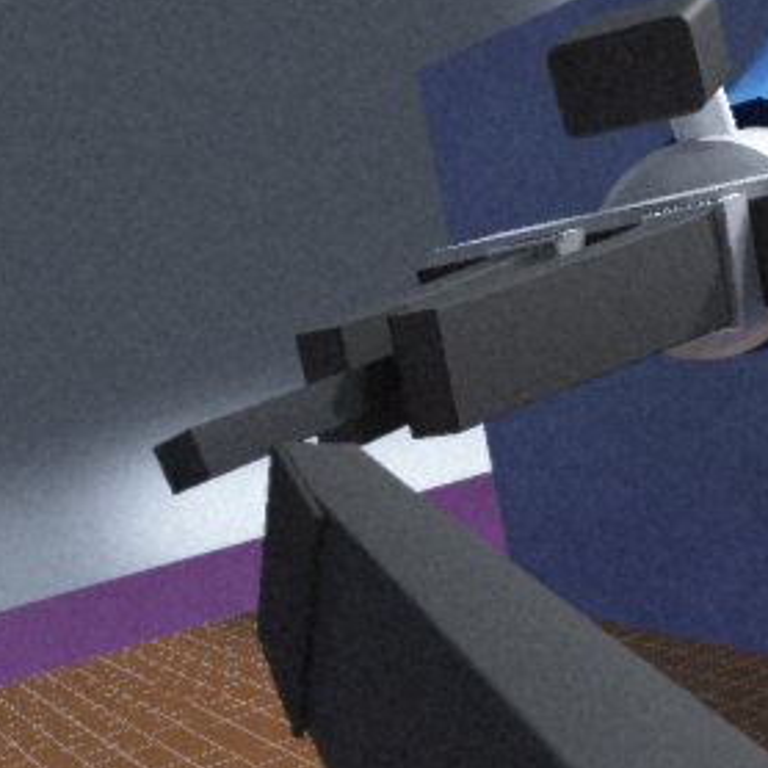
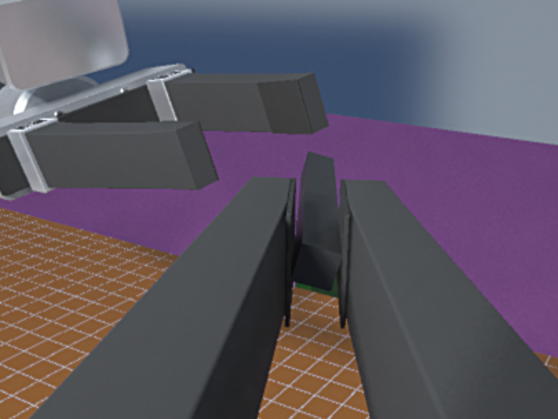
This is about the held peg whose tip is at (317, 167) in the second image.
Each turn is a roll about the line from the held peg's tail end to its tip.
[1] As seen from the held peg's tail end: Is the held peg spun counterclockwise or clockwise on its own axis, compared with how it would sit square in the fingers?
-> clockwise
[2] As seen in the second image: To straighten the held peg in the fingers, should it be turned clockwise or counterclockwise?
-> counterclockwise
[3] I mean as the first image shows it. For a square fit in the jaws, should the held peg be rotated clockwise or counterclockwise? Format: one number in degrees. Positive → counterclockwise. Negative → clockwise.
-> -14.6
